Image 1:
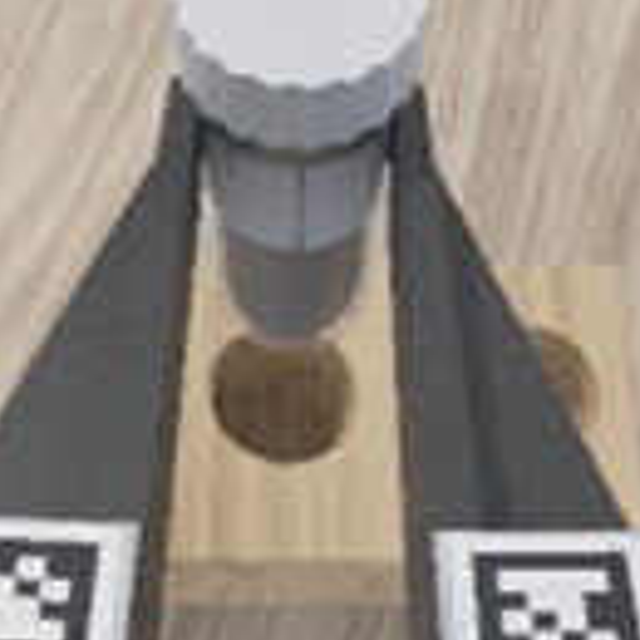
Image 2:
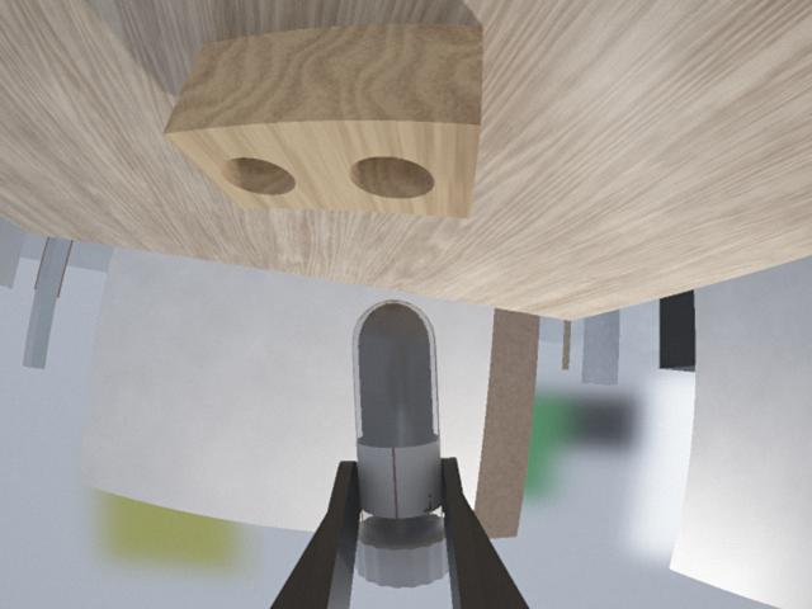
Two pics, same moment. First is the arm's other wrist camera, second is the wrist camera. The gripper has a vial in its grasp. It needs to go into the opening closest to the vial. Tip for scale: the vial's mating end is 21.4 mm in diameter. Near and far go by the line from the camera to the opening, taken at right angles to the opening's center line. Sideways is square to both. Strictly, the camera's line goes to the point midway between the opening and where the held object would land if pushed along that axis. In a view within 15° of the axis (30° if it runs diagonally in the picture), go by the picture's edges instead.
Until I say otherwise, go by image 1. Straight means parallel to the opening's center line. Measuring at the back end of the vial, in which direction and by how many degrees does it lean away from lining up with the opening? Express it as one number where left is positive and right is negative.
+10.0°
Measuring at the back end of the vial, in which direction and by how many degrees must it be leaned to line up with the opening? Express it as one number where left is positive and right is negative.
-10.0°
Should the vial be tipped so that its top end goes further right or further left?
right
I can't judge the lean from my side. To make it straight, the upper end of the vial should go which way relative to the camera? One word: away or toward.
toward
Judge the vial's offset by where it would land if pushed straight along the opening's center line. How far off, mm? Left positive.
4.2 mm
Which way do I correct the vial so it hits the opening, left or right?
right
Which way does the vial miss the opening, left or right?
left
